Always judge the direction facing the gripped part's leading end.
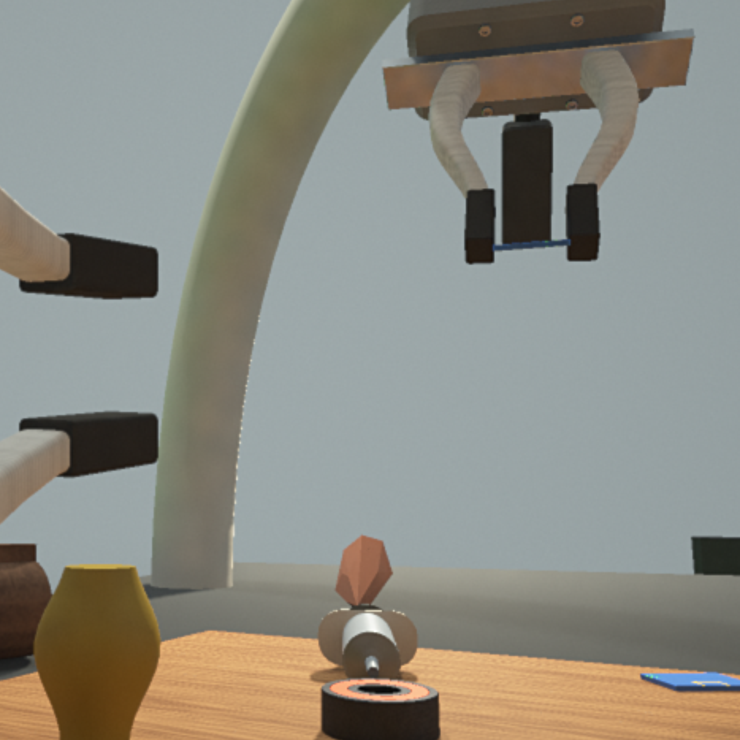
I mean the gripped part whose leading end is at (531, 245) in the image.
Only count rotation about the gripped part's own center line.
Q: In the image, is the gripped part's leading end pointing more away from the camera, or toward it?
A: toward

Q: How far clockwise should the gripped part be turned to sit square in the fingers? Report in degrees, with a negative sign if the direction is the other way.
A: 3
